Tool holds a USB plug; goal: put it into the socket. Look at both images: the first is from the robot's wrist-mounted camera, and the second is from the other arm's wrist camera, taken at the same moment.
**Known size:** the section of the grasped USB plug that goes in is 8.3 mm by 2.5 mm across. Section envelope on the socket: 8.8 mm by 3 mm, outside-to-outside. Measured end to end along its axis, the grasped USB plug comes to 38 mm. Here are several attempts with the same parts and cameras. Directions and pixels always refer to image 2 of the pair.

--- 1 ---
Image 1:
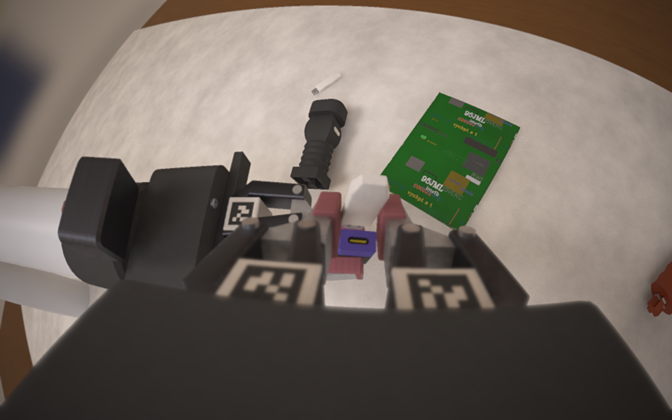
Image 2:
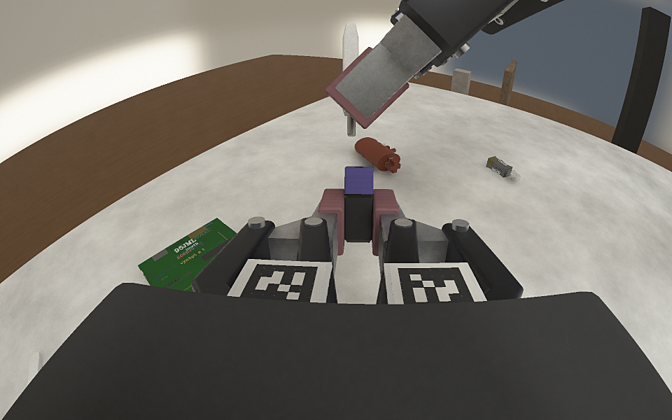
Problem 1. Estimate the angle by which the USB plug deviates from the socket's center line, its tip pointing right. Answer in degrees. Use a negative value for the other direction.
0

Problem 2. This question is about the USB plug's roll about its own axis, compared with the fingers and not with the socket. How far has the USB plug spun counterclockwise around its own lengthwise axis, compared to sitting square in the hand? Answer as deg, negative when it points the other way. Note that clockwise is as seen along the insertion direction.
0

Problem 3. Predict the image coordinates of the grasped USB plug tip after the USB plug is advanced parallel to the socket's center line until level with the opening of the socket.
[351, 167]

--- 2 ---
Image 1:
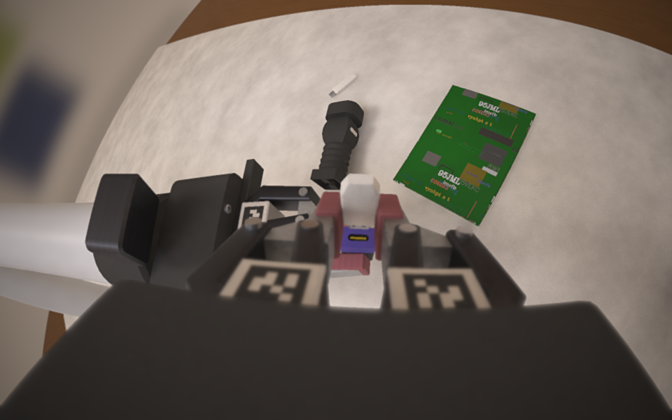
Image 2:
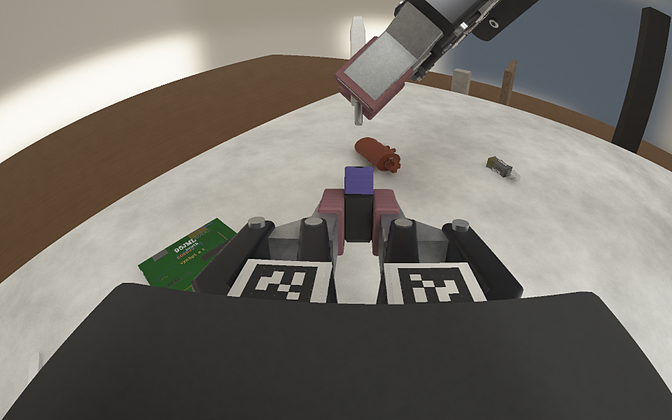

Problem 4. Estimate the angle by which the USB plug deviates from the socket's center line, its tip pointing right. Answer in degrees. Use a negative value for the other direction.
0

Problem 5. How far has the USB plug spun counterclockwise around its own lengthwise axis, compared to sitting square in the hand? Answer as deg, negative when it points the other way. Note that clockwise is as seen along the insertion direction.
0

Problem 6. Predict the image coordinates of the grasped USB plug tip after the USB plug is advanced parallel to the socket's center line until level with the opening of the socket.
[358, 167]

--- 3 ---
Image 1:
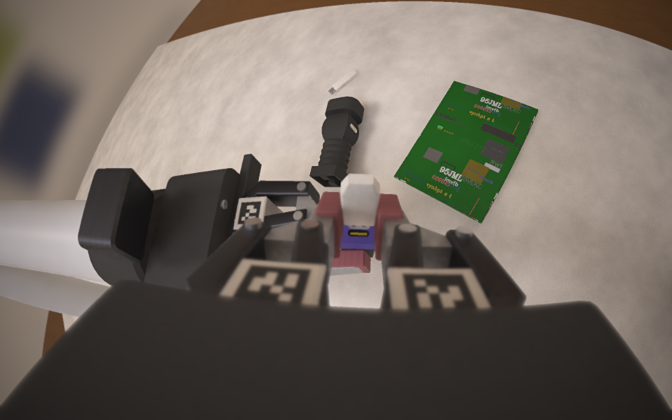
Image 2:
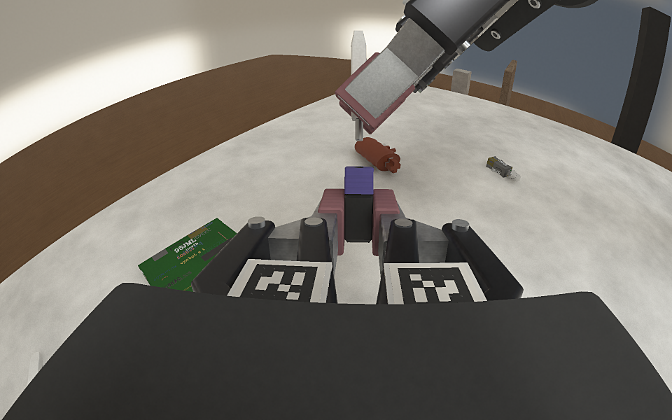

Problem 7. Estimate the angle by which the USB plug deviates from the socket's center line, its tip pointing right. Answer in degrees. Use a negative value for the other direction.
0

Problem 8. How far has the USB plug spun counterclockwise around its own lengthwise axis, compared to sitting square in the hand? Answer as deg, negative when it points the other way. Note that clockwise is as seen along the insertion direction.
0

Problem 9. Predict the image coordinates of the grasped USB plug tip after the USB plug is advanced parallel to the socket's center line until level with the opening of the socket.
[359, 167]

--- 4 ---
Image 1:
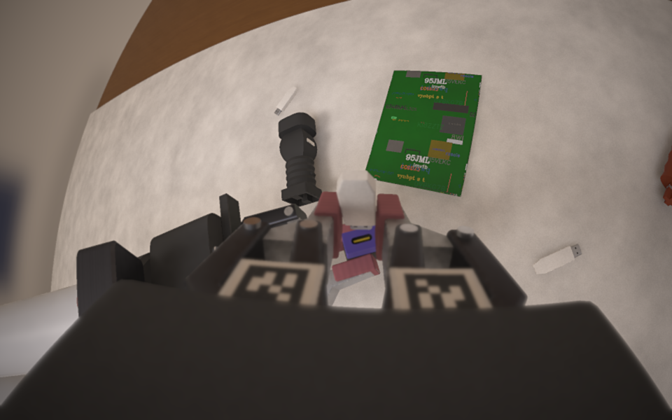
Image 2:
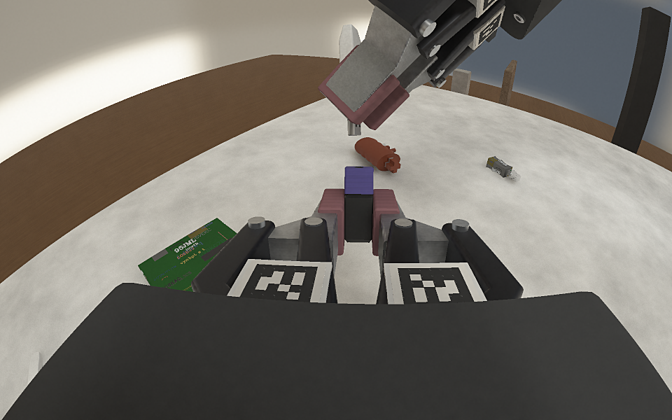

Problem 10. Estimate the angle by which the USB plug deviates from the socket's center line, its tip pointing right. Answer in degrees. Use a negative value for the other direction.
2

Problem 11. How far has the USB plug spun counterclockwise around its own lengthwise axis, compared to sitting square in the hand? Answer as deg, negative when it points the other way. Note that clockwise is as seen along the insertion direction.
0

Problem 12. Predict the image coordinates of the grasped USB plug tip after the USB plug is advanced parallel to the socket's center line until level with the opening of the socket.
[354, 167]

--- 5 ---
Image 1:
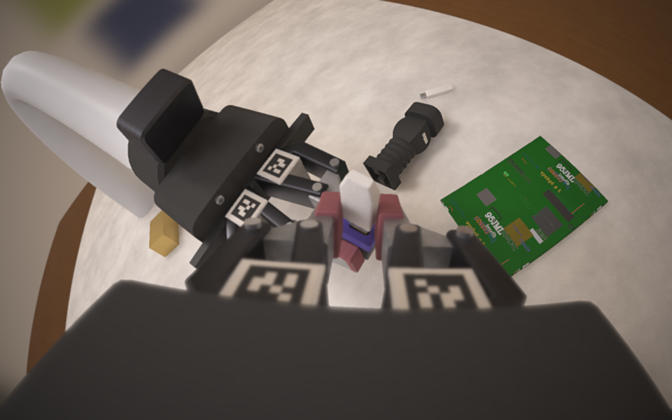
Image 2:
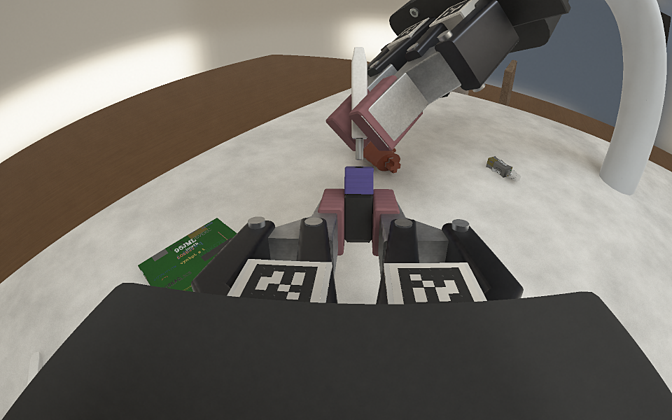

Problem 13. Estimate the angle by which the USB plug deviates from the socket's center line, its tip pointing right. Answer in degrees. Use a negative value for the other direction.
0

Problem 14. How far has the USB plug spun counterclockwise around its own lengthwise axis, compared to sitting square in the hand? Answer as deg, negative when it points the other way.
-28

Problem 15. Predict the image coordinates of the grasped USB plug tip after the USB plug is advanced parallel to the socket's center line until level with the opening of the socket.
[359, 167]

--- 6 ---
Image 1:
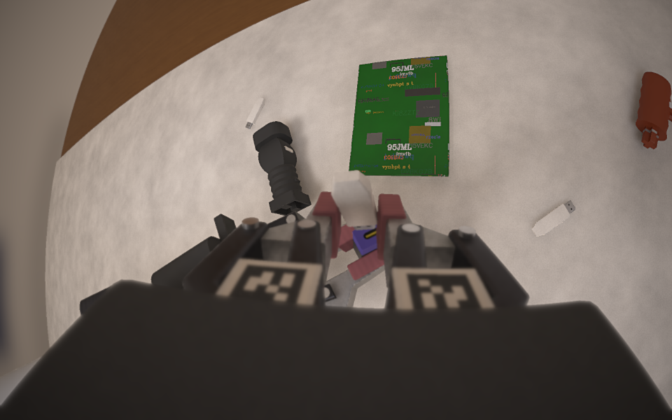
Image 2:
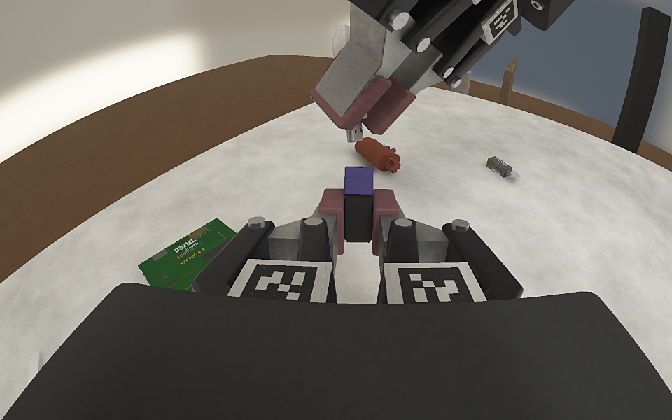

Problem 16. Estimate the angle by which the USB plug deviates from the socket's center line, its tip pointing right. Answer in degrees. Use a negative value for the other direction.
5

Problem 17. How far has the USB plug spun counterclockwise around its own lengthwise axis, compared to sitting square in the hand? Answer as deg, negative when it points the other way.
3

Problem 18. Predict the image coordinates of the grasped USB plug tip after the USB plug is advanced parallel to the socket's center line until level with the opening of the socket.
[355, 167]
